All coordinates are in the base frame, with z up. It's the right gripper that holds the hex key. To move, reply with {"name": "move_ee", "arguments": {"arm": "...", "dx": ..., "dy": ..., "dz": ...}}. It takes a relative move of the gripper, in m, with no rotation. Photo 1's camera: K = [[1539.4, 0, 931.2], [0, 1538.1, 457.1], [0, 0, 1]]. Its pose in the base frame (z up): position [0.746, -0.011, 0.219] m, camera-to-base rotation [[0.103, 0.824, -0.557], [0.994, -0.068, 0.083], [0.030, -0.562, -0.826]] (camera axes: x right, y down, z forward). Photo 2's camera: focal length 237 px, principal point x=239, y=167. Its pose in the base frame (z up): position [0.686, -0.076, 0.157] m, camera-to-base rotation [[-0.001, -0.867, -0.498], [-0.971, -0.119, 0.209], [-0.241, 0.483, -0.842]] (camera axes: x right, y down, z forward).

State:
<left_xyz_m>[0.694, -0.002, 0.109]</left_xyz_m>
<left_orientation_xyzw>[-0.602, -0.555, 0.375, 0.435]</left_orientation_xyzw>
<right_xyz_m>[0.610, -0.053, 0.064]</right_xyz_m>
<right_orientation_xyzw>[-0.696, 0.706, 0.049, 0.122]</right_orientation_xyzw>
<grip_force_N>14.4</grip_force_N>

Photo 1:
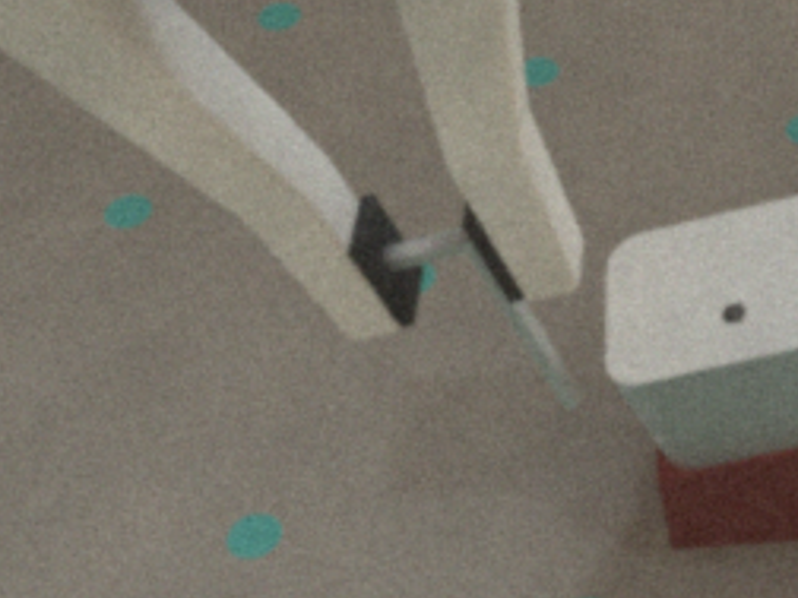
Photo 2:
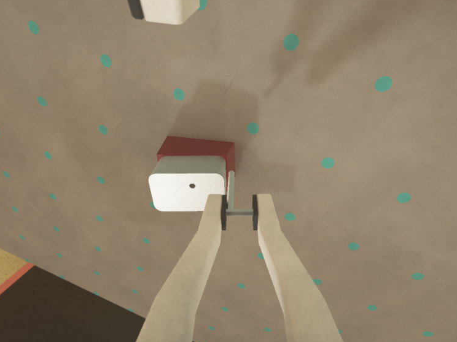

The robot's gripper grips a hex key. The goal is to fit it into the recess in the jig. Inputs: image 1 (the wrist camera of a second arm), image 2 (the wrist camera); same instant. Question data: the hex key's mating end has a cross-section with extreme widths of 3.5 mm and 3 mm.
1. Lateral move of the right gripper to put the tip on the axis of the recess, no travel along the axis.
{"name": "move_ee", "arguments": {"arm": "right", "dx": -0.009, "dy": 0.023, "dz": 0.006}}
